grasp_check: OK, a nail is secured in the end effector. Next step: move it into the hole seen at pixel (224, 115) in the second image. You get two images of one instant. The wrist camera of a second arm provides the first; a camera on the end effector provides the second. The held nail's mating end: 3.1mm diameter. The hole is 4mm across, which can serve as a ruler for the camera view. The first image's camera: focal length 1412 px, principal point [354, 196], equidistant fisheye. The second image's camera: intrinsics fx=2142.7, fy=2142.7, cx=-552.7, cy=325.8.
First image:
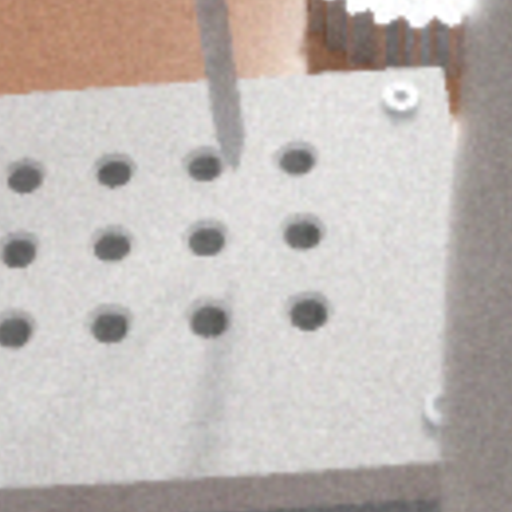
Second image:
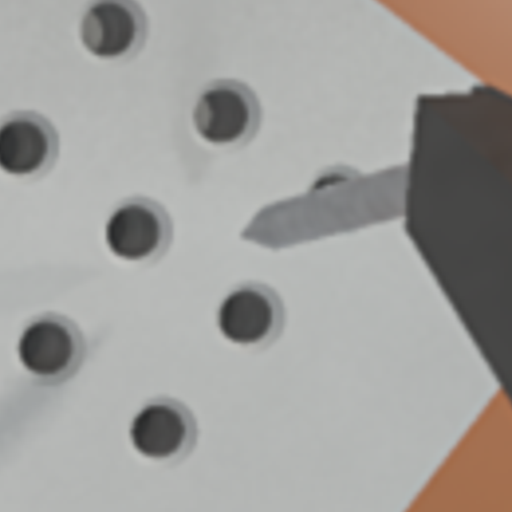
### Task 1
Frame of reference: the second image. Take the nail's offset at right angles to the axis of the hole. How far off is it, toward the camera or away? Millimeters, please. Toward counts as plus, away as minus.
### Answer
+0.9 mm

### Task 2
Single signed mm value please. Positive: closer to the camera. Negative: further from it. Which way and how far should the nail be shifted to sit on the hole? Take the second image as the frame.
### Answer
-0.9

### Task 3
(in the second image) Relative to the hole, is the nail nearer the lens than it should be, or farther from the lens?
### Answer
Nearer

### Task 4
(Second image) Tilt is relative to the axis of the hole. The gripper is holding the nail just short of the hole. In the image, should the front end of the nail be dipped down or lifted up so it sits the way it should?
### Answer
up

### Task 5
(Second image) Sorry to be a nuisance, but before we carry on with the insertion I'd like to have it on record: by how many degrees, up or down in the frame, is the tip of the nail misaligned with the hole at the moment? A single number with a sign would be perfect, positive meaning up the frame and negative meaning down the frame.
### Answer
-10°

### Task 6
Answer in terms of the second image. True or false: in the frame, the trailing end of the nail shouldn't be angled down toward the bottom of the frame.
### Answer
False

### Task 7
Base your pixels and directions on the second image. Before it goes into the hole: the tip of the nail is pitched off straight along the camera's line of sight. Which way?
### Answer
Toward the lens

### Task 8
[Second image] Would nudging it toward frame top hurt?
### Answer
No
